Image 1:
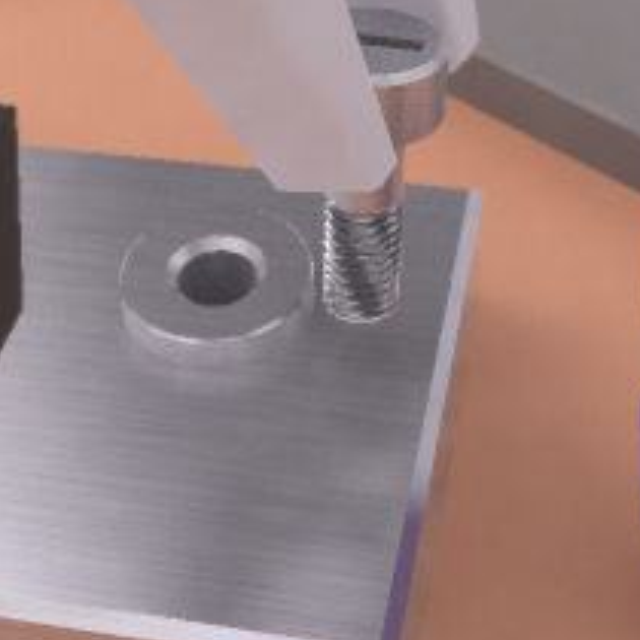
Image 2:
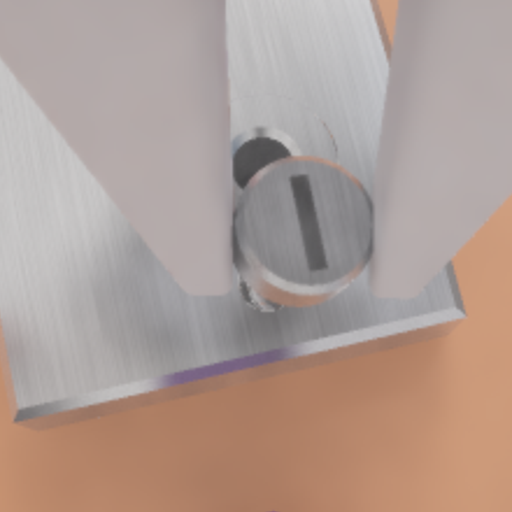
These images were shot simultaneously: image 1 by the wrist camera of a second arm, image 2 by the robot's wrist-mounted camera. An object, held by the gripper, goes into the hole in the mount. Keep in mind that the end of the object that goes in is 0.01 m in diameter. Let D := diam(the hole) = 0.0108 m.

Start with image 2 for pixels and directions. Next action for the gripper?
Tilt the object's top 8° left, pivoting on its tip. Move the object 1 mm left and 21 mm toward the top of the picture. Then push it straight in.
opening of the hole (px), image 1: (216, 270)
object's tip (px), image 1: (360, 302)
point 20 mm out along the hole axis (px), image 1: (203, 155)
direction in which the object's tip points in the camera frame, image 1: [-0.02, 0.88, 0.48]
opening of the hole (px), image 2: (262, 164)
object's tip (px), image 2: (266, 282)
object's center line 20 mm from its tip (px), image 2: (286, 254)
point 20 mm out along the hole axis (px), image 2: (261, 123)
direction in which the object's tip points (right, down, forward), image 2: [-0.15, 0.15, 0.98]
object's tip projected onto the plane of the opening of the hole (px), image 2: (266, 284)
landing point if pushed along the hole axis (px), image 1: (361, 309)
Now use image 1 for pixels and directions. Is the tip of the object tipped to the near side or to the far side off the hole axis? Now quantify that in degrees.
8° to the near side
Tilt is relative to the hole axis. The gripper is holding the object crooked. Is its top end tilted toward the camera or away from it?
away
